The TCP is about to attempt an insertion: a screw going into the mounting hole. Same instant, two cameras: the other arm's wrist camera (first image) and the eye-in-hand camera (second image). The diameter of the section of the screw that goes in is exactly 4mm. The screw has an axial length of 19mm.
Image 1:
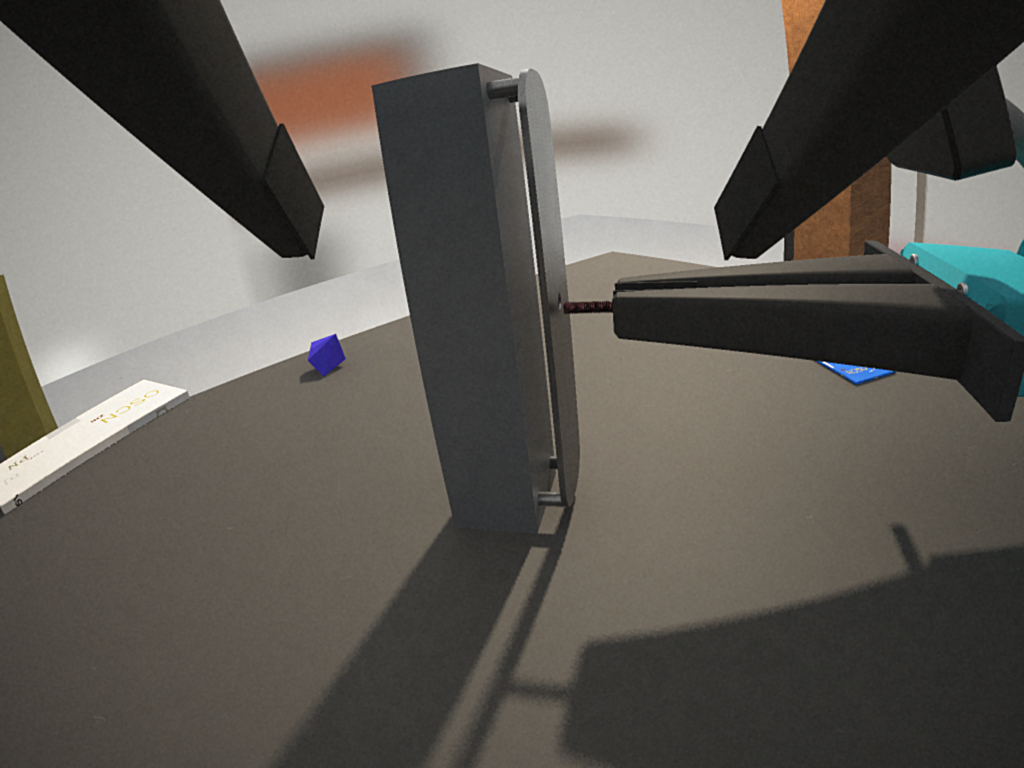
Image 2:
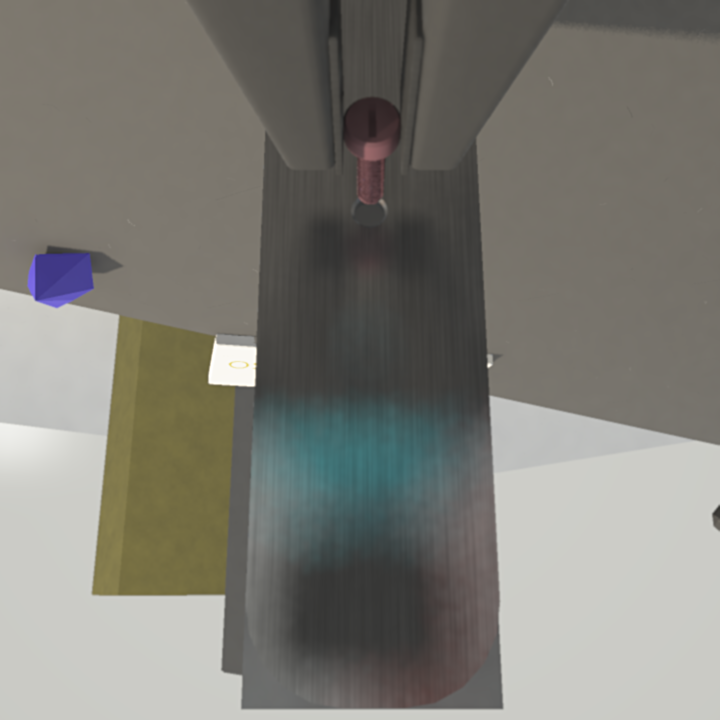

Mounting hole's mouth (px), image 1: [559, 300]
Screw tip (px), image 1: [564, 308]
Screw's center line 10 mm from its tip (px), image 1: [596, 307]
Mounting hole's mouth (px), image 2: [369, 211]
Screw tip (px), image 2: [370, 193]
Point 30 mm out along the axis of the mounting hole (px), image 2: [372, 85]
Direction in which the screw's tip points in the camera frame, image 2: [0.00, 0.29, 0.96]
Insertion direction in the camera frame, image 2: [0.00, 0.29, 0.96]
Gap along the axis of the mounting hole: 1.2 mm
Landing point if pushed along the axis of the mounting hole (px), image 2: [370, 197]
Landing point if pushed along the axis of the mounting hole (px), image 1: [560, 308]
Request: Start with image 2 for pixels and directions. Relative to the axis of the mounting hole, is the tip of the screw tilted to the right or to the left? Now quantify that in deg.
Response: 0°
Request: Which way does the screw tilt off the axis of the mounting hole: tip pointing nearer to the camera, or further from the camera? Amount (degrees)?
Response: 0°
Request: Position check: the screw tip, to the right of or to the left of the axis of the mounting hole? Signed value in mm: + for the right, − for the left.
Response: 0.1
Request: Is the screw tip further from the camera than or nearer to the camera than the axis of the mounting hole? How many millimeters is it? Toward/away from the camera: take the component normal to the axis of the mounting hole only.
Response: Further, 2.4 mm
